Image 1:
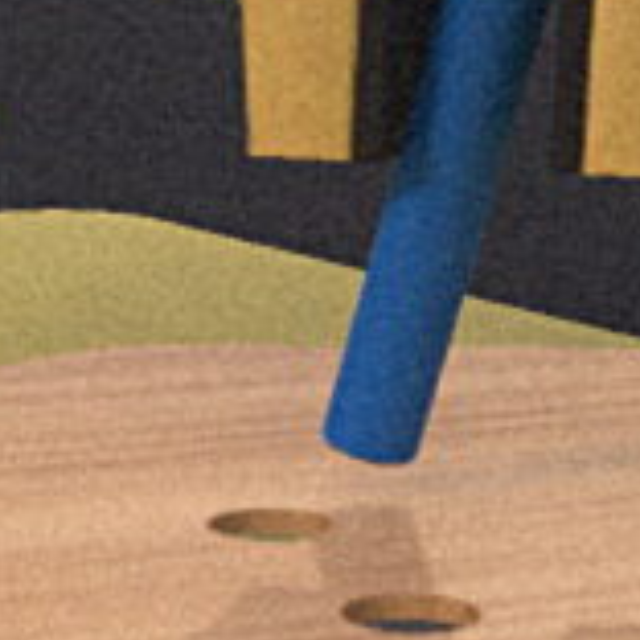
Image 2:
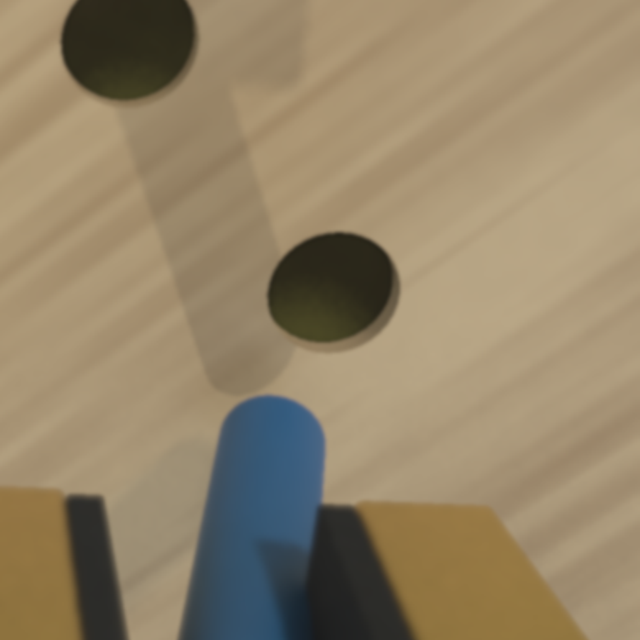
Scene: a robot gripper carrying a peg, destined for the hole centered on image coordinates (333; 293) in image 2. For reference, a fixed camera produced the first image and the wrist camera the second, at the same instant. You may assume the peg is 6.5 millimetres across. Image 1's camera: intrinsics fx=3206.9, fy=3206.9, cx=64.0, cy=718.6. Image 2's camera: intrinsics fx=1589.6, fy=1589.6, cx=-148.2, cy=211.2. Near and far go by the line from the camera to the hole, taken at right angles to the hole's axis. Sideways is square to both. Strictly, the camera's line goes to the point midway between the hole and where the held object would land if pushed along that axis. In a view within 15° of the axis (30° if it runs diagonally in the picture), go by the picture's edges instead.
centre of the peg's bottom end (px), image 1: x=367, y=449
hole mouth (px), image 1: x=272, y=524
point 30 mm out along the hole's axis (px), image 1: x=279, y=51
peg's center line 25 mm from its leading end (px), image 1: x=473, y=82
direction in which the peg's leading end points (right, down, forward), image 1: [-0.23, 0.89, 0.40]
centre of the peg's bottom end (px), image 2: x=272, y=439
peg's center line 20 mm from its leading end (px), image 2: x=249, y=610
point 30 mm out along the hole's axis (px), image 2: x=491, y=542
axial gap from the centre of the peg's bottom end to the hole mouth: 3.3 mm
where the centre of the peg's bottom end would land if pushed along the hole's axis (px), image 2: x=262, y=416
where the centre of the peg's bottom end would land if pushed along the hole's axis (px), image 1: x=366, y=497
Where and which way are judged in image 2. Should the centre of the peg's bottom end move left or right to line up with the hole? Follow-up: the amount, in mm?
right, 7.6 mm
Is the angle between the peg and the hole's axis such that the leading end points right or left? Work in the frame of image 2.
right
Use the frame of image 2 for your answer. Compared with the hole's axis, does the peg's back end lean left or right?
left
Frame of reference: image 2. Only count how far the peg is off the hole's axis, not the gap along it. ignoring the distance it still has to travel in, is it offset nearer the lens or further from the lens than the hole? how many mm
further from the lens, 5.7 mm
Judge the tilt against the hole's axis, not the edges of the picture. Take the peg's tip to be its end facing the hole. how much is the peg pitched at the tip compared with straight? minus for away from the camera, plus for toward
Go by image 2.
-7°
